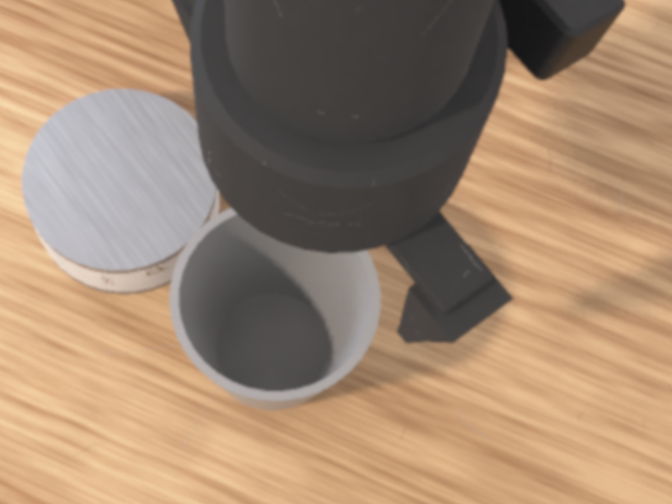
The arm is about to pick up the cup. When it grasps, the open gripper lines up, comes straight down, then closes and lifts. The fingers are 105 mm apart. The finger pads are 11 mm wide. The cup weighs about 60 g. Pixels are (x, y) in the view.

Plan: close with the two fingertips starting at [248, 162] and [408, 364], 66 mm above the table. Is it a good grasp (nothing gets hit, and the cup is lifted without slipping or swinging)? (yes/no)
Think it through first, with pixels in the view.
Way in: clear.
The fingers overlap it by 12 mm from their tips.
They meet a corner or a slope.
That's too steep for friction to hold.
Answer: no
